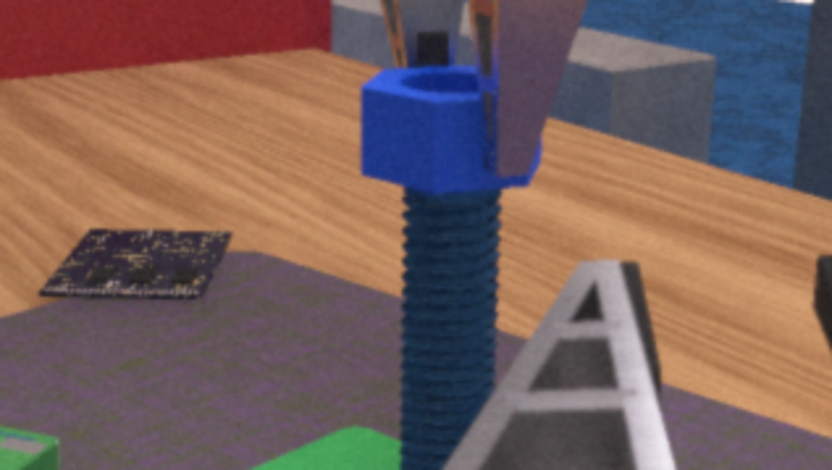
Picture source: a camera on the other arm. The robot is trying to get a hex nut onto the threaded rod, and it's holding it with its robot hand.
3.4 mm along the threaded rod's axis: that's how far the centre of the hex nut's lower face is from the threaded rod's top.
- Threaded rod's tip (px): [452, 186]
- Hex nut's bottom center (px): [452, 169]
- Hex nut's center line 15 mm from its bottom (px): [454, 92]
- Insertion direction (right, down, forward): [-0.01, 0.94, 0.34]
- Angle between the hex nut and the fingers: 0.0°
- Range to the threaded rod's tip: 27.3 cm
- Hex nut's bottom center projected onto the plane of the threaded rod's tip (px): [452, 186]
